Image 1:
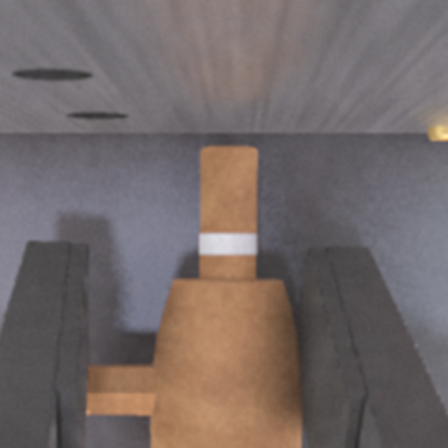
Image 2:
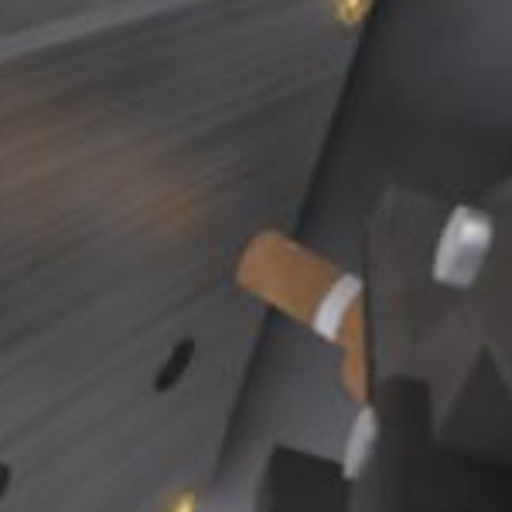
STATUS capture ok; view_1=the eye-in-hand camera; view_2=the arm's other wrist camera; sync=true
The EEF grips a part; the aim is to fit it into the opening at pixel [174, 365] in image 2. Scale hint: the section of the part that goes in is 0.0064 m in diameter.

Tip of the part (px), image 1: [229, 148]
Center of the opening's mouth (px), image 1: [97, 115]
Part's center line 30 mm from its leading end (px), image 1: [226, 411]
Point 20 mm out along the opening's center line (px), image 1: [96, 296]
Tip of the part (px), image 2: [255, 256]
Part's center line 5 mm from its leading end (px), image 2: [295, 280]
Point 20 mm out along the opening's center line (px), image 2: [328, 463]
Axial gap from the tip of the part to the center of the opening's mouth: 3.2 mm
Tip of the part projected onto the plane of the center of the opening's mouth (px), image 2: [230, 241]
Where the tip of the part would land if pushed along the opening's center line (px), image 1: [229, 119]
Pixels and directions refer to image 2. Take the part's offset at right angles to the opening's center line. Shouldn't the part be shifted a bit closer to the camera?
No
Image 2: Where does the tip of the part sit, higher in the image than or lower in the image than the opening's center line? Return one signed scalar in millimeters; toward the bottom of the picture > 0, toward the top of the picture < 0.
-14.2
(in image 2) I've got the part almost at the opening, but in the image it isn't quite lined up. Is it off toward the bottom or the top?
top
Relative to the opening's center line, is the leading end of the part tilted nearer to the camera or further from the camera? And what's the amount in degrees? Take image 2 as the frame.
0°
